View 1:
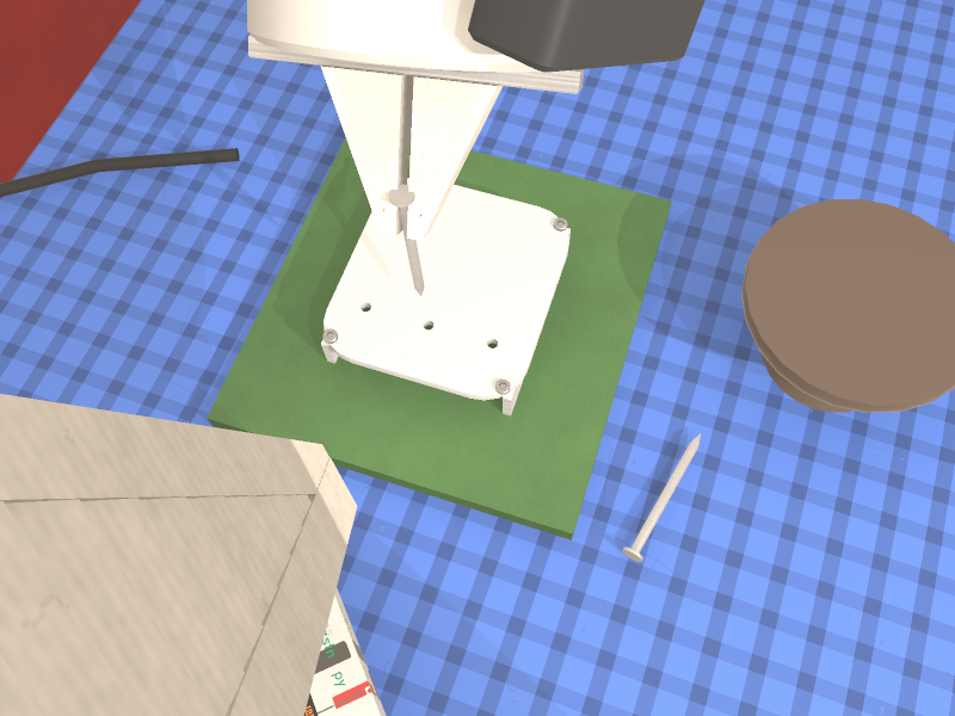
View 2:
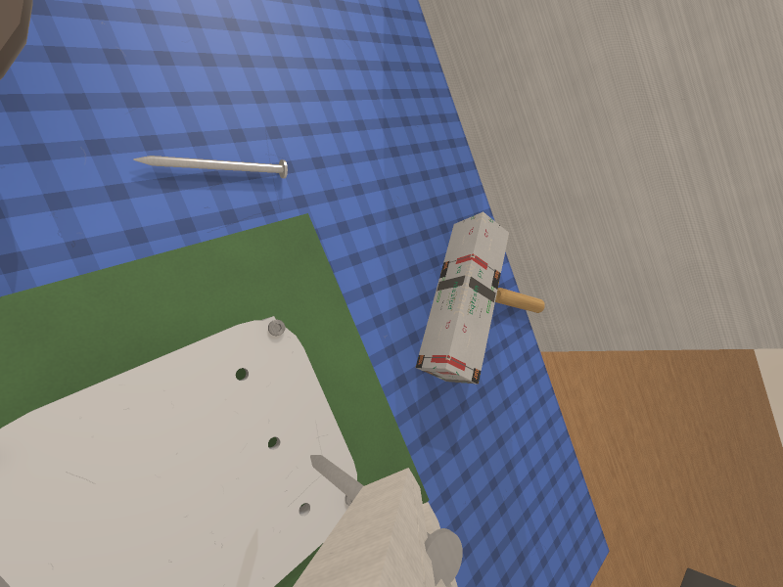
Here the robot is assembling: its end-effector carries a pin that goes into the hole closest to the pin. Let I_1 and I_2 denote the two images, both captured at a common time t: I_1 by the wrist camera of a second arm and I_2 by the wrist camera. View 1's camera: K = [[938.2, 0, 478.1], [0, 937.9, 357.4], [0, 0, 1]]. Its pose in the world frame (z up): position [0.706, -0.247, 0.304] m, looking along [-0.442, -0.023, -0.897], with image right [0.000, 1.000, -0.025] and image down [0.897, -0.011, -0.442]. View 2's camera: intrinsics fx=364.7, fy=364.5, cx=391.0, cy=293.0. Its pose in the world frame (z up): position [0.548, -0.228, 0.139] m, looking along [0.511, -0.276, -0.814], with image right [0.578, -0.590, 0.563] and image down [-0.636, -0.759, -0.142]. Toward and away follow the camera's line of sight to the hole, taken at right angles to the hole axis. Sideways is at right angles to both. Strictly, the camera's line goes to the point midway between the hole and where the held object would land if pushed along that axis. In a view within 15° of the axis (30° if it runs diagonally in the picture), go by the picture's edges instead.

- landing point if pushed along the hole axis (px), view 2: [280, 438]
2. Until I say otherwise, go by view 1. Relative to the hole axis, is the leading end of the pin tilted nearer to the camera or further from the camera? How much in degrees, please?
nearer, 3°
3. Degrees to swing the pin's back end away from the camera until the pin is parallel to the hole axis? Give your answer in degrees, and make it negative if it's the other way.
-3
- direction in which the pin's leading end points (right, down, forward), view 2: [-0.55, 0.09, 0.83]
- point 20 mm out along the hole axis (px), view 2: [297, 458]
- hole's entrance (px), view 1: [428, 325]
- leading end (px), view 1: [421, 295]
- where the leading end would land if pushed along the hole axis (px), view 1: [426, 330]
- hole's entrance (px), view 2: [274, 443]
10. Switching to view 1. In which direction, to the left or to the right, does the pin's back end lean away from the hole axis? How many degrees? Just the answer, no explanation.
left, 1°
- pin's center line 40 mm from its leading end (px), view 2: [403, 528]
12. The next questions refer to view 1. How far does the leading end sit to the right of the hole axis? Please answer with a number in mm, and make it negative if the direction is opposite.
-1
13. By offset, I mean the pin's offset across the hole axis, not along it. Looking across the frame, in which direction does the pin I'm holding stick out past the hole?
To the left.
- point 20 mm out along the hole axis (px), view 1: [423, 295]
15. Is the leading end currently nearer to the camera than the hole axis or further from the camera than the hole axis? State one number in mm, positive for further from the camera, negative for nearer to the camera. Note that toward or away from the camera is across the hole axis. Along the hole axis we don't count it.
-2
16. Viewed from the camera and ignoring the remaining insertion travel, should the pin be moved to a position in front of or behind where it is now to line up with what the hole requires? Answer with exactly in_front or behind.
behind
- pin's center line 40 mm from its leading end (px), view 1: [405, 216]
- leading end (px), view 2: [311, 456]
